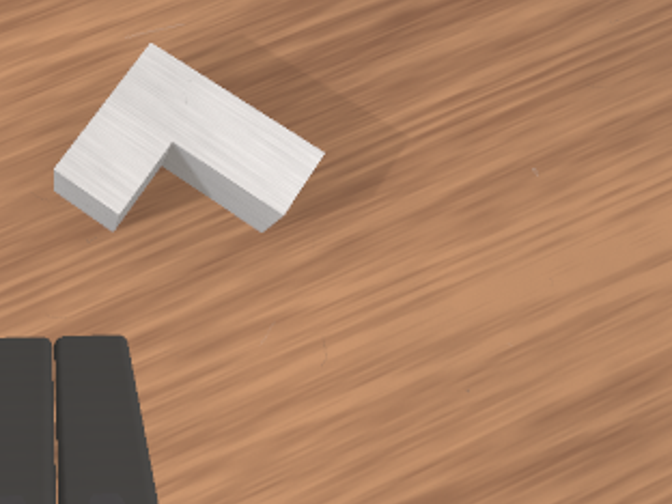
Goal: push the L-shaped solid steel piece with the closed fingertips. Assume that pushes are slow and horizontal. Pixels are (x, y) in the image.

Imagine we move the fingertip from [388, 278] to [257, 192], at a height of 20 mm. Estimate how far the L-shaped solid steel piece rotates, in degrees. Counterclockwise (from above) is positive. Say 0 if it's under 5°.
0
